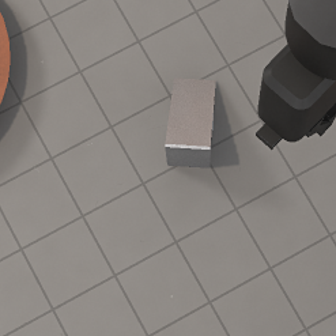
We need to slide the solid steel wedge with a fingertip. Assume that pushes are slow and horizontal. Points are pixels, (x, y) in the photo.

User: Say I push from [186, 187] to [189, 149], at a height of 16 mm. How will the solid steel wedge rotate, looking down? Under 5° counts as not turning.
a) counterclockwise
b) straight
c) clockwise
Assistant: b
